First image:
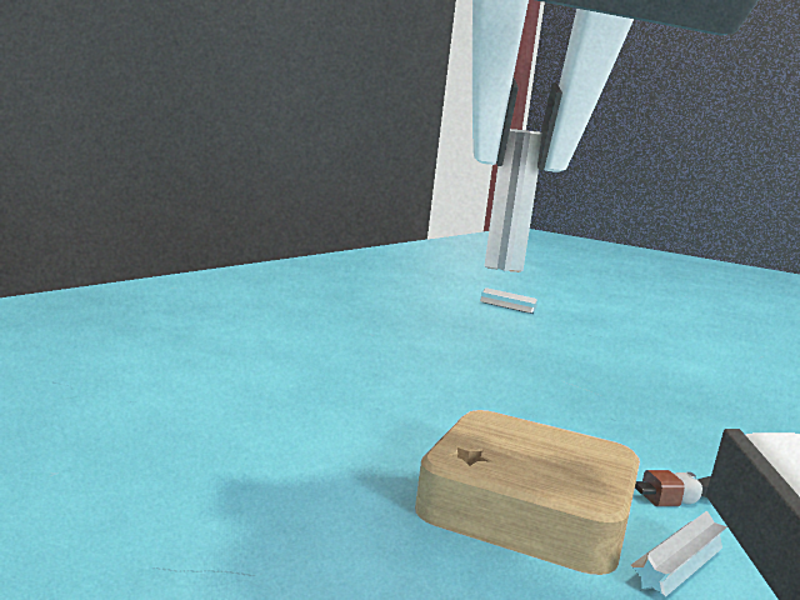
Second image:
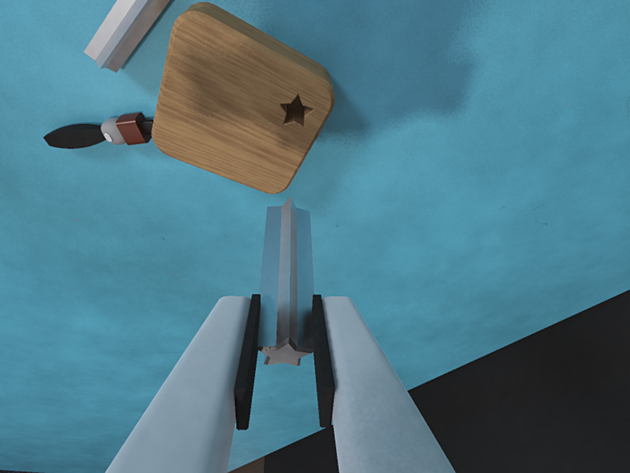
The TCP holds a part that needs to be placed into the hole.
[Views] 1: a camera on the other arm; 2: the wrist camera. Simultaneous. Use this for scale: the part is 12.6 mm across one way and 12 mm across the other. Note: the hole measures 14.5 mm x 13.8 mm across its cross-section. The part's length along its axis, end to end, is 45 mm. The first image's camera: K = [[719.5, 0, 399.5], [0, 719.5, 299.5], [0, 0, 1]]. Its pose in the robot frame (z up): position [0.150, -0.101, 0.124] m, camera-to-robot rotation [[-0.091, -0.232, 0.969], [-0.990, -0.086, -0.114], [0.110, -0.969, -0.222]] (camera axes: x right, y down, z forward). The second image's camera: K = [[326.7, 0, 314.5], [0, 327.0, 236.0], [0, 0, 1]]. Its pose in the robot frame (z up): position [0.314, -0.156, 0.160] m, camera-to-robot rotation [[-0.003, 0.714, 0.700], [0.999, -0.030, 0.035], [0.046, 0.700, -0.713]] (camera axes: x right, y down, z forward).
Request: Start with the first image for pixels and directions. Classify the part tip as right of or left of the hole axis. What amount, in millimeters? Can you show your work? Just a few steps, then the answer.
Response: Tip at [503, 269], hole at [469, 455]
Gap along the axis ≈ 65.3 mm
Pushed straight in, it lands at [476, 453]
Its miss has a component of 6.4 px right
Scale that way ≈ 2.91 px/mm
Offset = 6.4 / 2.91 = 2.2 mm
Answer: Right, 2.2 mm
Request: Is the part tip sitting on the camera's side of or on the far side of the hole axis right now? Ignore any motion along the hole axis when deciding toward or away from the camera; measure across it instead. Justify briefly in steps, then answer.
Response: The first image: tip at [503, 269], hole at [469, 455]
The second image: tip at [287, 212], hole at [295, 112]
Let g be the gap along the axis, d the offset away from the first image's camera, and s the offset to the right in the first image
s ≈ 2.2 mm
In the first image it looks 60.7 mm out along the axis: 0.91 g + 0.41 d = 60.7
In the second image it looks 28.1 mm out along the axis: 0.4 g + 0.89 d - 0.2 s = 28.1
Solving: g = 65.5 mm, d = 2.6 mm
Answer: Far side
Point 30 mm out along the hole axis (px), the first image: [481, 372]
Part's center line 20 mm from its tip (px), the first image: [511, 208]
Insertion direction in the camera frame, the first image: [-0.11, 0.97, 0.22]
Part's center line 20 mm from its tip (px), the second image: [286, 263]
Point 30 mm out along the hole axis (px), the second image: [296, 147]
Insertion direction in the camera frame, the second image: [-0.05, -0.70, 0.71]
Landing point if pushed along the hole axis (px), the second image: [289, 116]
